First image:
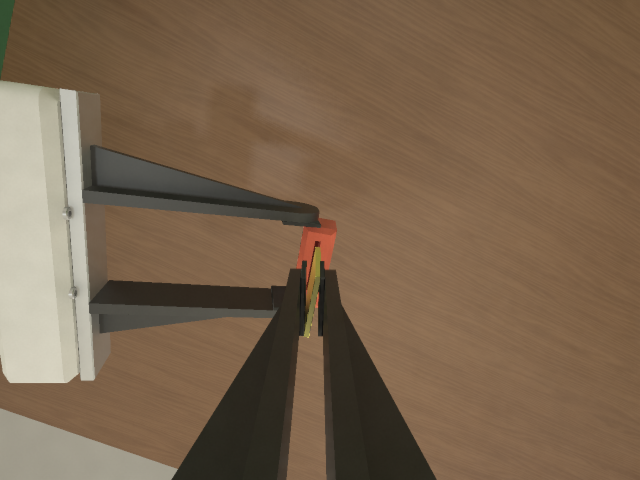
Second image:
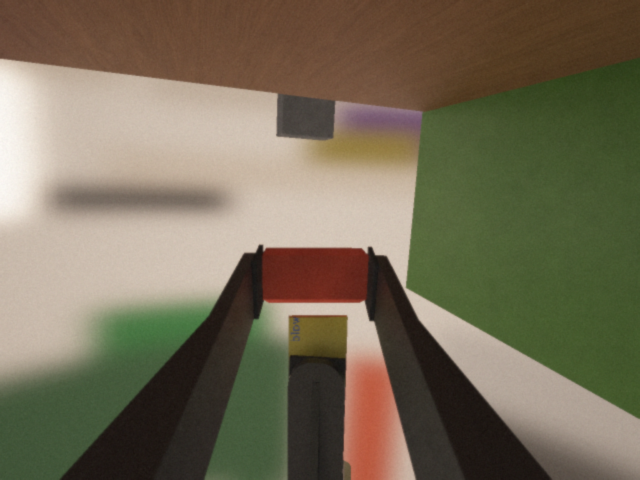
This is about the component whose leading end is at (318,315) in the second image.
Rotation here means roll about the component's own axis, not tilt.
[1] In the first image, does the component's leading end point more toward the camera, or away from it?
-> Away
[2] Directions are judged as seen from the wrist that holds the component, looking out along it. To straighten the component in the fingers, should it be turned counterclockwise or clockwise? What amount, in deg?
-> Counterclockwise, 9°
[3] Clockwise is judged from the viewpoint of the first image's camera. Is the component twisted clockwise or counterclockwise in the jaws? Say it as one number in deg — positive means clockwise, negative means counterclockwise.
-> +9
